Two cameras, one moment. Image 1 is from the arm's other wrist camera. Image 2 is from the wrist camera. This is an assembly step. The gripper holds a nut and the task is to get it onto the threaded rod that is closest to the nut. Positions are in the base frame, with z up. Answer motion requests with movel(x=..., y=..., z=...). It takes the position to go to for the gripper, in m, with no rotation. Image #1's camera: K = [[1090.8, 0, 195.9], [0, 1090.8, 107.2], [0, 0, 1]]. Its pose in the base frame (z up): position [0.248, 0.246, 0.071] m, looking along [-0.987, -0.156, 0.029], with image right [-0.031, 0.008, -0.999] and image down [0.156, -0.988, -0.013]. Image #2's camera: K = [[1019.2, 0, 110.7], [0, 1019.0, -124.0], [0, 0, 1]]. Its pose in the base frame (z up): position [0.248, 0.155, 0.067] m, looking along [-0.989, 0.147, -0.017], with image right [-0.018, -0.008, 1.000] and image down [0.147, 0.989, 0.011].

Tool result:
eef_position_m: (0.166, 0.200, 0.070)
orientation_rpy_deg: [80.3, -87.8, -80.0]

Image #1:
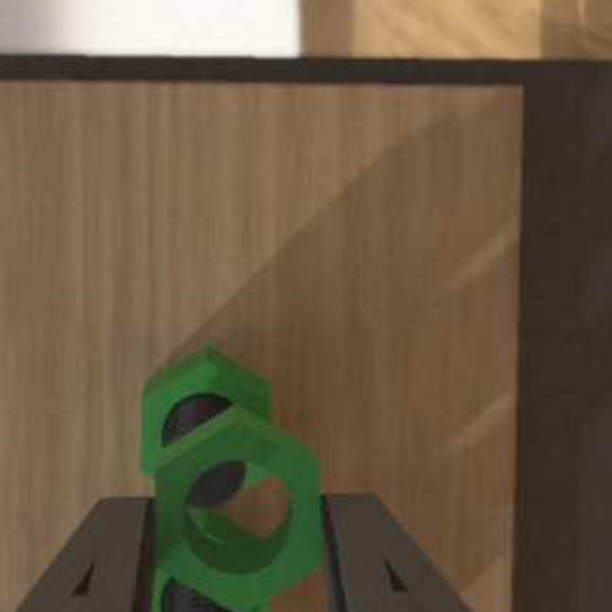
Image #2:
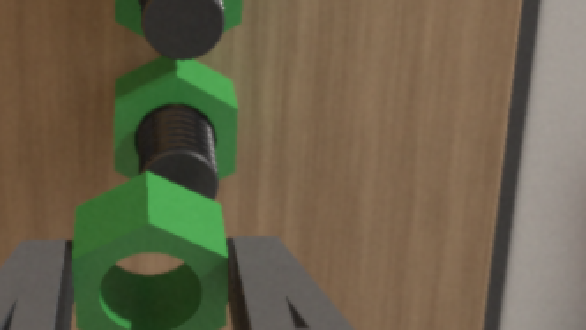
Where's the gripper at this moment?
(0.166, 0.200, 0.070)

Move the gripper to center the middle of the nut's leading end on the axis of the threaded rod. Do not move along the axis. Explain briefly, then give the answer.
Now at (0.166, 0.200, 0.070)
Move by (0.000, -0.001, 0.003)
x: 0.166 + 0.000 = 0.166
y: 0.200 - 0.001 = 0.199
z: 0.070 + 0.003 = 0.073
=> movel(x=0.166, y=0.199, z=0.073)
